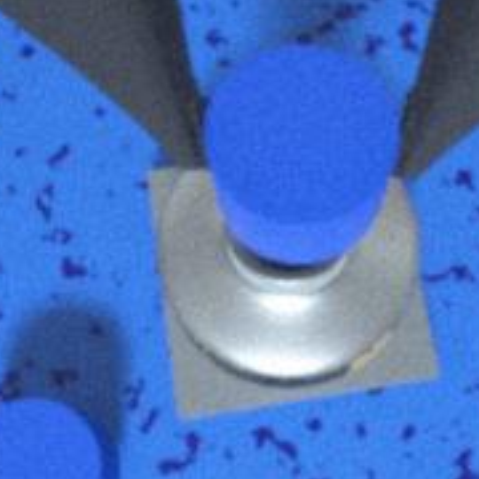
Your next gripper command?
Move the grasped lid 2.1 mm to the left and 1.0 mm nearer to the camera. Then slide it straight on.
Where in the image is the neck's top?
[289, 220]
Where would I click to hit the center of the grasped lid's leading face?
[299, 183]
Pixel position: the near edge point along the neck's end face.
[287, 281]
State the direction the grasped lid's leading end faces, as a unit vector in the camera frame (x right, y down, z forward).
[-0.01, 0.26, 0.96]
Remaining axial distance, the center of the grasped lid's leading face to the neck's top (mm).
20.3 mm
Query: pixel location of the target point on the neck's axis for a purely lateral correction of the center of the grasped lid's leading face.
[289, 187]
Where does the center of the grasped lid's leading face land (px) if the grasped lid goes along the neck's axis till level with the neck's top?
[298, 216]
